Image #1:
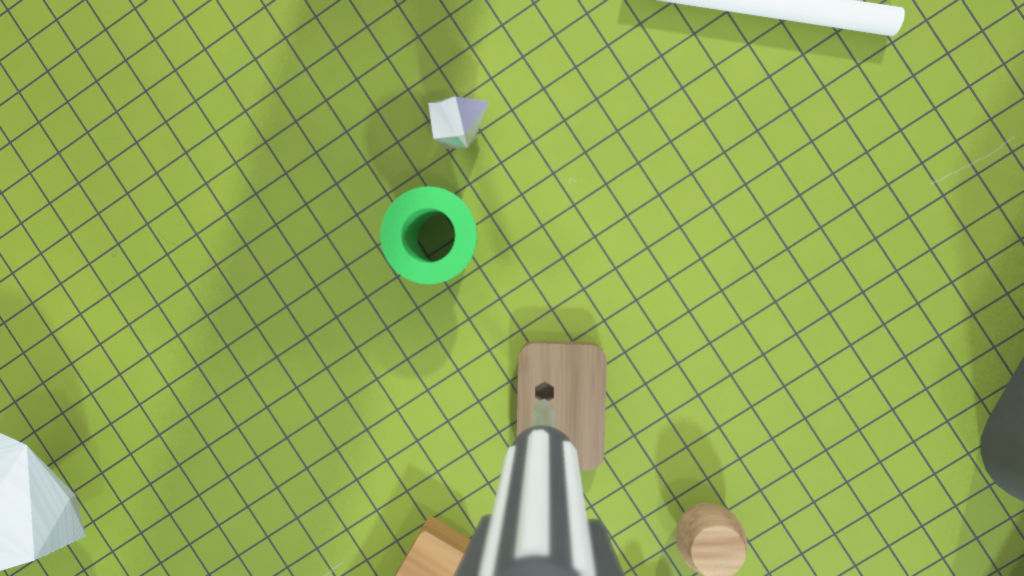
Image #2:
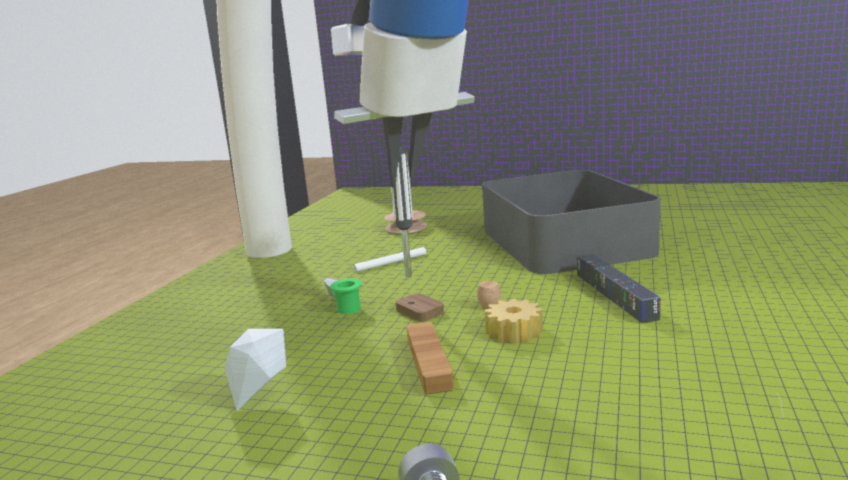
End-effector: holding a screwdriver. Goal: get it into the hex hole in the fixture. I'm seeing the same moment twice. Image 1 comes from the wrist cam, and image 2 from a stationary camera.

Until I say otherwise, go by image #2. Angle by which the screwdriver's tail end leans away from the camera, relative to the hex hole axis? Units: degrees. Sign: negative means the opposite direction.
-0.3
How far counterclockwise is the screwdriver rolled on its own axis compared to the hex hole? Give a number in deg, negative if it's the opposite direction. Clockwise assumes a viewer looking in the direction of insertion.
0.0
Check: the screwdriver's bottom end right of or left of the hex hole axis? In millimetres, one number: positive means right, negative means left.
0.0
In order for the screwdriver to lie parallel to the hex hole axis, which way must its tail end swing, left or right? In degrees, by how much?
Left, 0.2°
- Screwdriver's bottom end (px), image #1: (543, 409)
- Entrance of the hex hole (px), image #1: (544, 392)
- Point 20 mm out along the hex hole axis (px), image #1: (544, 405)
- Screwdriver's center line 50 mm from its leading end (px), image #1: (542, 460)
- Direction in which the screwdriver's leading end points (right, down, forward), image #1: [0.05, -0.04, 1.00]
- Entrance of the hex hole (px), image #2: (411, 303)
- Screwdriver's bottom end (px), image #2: (408, 277)
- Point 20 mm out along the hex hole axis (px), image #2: (409, 282)
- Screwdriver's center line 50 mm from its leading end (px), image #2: (403, 223)
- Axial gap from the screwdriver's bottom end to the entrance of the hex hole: 25.2 mm
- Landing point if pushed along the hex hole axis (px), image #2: (411, 303)
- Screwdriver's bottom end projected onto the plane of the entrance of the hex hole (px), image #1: (544, 392)
